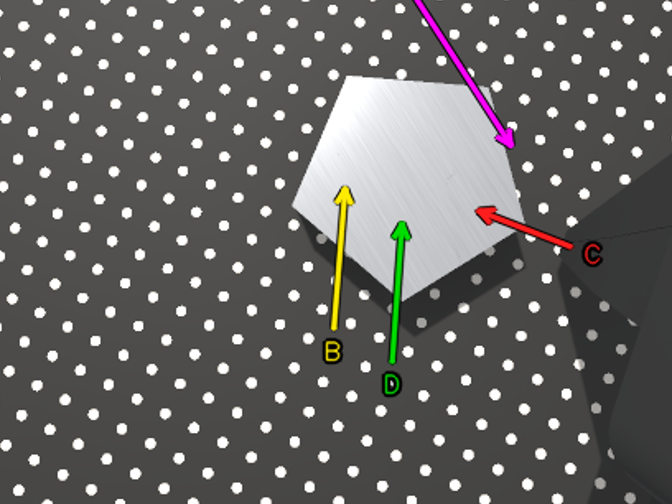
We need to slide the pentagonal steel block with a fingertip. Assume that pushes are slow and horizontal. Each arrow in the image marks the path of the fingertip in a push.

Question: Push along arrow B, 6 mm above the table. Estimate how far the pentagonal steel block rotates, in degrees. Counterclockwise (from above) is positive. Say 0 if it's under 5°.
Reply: -26
